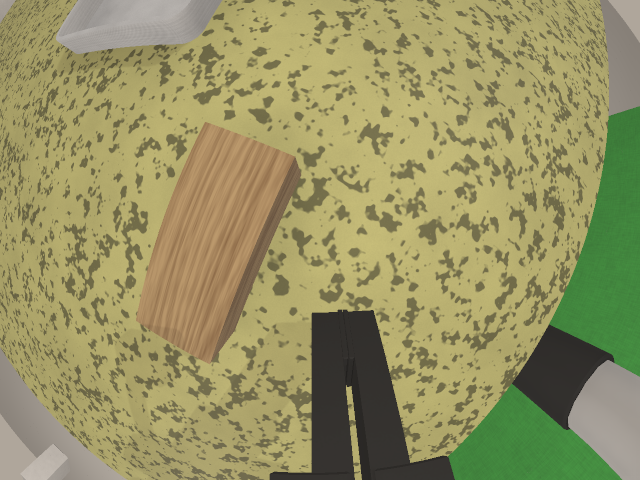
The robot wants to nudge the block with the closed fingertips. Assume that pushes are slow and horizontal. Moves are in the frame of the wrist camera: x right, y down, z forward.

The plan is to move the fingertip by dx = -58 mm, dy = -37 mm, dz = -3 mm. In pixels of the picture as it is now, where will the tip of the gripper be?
[214, 245]

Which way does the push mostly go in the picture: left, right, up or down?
left

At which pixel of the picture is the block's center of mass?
[217, 243]

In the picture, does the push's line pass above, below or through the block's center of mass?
Through it

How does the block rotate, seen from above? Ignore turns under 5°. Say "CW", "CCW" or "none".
none

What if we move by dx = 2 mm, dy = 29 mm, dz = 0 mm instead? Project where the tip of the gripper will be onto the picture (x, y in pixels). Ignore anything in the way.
[344, 379]

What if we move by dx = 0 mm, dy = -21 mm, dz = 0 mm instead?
[342, 280]

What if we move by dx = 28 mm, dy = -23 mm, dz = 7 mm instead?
[398, 272]
